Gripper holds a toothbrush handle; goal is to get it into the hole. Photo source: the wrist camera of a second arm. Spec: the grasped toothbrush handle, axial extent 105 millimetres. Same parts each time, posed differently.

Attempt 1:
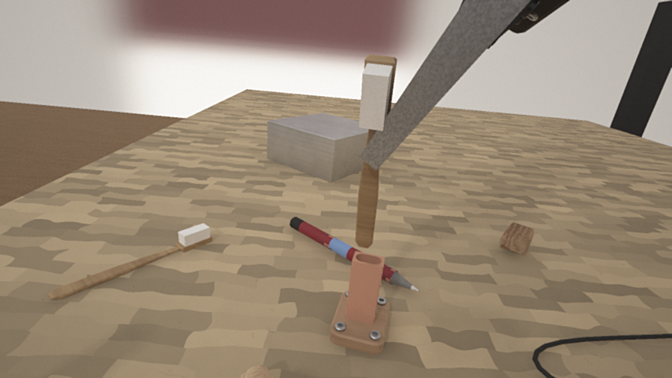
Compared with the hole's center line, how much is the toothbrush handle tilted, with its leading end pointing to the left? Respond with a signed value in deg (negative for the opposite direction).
-1

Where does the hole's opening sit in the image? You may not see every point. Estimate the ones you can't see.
(368, 258)

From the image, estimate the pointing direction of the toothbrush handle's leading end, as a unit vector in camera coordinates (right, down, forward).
[-0.01, 0.74, 0.67]

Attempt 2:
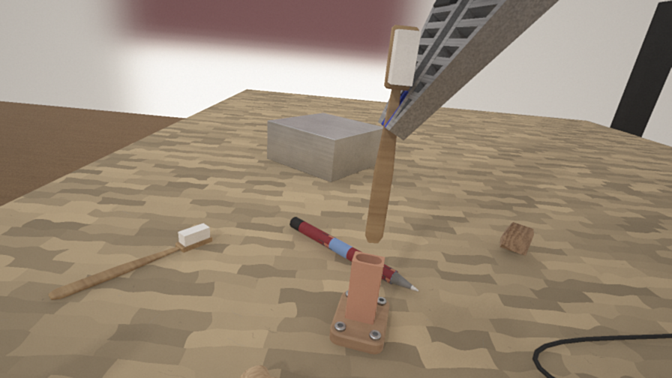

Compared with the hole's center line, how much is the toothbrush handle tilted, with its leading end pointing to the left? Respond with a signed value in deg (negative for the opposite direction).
0

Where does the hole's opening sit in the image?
(368, 258)

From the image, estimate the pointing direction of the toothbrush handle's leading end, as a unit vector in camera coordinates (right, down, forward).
[-0.09, 0.92, 0.38]

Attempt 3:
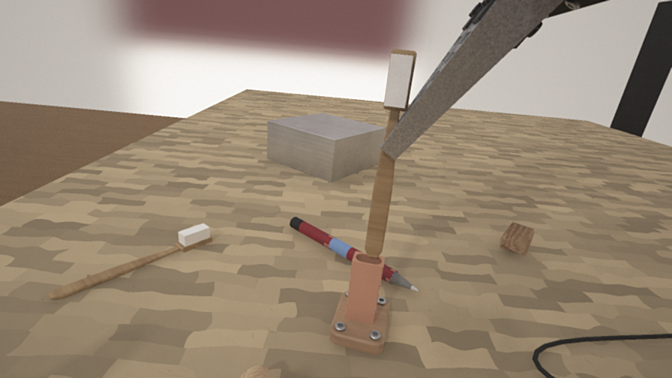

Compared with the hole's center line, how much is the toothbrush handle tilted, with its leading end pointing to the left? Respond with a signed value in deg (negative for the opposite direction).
0

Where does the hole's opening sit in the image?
(368, 258)

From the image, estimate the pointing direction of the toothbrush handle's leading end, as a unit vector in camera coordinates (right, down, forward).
[-0.09, 0.92, 0.38]
